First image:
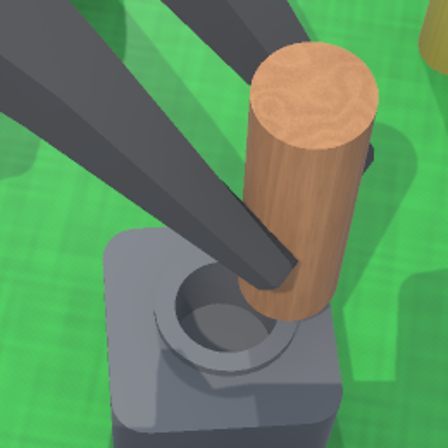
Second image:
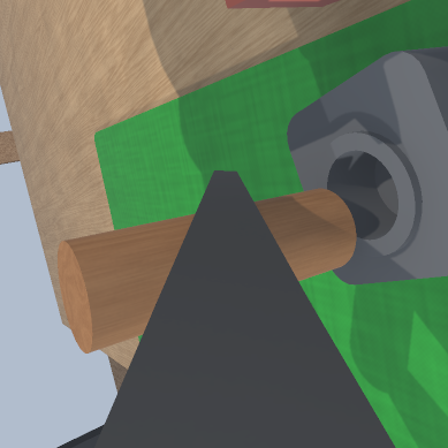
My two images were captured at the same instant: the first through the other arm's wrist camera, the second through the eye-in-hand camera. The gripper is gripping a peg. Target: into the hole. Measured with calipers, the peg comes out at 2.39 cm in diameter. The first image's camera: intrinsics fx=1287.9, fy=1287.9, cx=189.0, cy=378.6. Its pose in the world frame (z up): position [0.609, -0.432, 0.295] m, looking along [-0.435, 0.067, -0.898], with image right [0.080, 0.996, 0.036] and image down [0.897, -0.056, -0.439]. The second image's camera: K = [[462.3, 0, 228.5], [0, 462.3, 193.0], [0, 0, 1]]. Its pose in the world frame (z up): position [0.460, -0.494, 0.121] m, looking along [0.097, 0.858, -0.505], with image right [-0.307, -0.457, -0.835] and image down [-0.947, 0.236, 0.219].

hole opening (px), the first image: (227, 306)
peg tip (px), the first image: (287, 275)
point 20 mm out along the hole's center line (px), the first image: (232, 262)
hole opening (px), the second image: (359, 195)
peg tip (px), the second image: (324, 228)
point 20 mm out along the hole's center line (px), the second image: (304, 213)
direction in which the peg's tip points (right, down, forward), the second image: [0.83, -0.15, 0.54]
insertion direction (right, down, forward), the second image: [0.83, -0.22, 0.51]
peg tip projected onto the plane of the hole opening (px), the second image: (331, 226)
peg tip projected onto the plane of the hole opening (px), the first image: (286, 281)
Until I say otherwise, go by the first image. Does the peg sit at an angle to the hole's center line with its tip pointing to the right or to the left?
right
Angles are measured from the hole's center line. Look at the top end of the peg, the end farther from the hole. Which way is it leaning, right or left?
Left
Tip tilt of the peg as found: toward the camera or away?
As found, the tip is tilted 3.8° away from the camera.
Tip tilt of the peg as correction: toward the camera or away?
As correction, the tip should be tilted 3.8° toward the camera.
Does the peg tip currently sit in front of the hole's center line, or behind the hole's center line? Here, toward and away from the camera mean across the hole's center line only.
behind
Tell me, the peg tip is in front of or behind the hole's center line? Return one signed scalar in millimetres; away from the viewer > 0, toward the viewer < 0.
+9.4
